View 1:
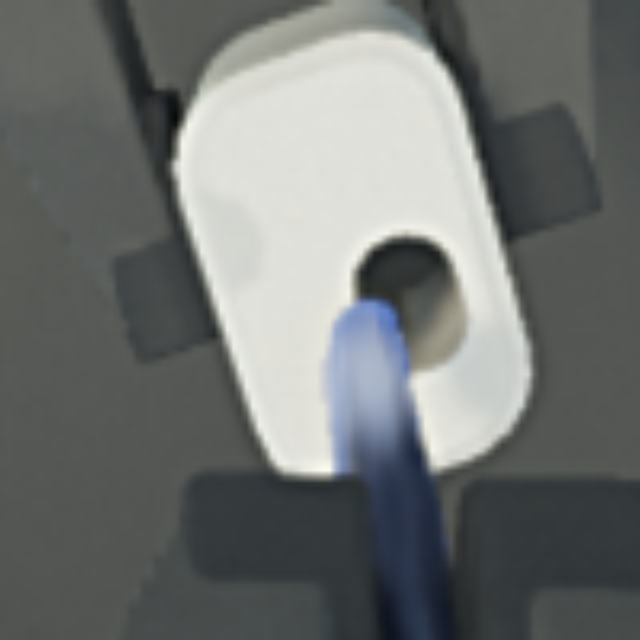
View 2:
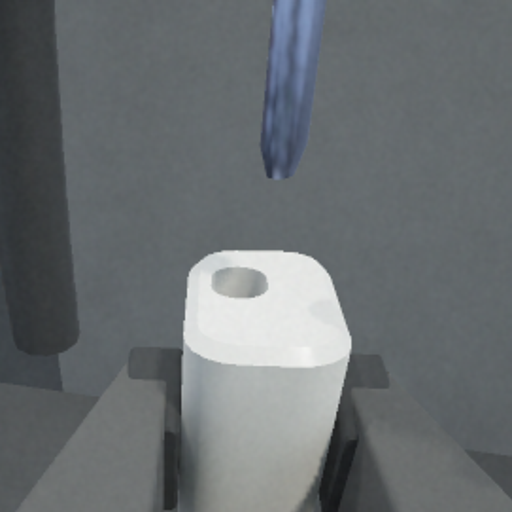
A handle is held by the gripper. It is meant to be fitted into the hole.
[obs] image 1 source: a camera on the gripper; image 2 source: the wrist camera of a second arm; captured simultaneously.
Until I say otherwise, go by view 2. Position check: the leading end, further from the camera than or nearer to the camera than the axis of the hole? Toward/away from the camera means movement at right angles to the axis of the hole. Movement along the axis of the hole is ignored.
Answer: nearer
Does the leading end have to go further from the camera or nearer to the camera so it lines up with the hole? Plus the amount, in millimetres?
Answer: 1.9 mm further
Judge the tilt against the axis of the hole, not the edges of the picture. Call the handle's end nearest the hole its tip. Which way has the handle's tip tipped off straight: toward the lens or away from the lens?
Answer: Toward the lens, by 3°.
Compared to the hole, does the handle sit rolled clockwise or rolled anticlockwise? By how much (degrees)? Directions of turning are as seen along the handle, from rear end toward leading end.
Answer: 29 deg clockwise
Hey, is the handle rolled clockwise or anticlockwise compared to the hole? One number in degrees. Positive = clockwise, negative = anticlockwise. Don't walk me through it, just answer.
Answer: 29
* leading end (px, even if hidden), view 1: [358, 339]
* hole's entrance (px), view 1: [410, 304]
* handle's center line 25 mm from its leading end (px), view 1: [375, 444]
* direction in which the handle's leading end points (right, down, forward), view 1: [0.08, -0.46, 0.89]
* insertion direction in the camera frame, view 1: [0.10, -0.41, 0.91]
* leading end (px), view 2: [280, 175]
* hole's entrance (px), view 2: [239, 282]
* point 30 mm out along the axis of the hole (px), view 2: [259, 61]
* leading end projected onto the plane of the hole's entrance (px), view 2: [266, 288]
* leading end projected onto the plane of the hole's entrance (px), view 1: [353, 294]
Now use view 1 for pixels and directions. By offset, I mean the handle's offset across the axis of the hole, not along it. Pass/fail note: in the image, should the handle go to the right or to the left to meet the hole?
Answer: To the right
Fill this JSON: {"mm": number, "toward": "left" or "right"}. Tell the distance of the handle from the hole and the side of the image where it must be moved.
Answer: {"mm": 4.7, "toward": "right"}
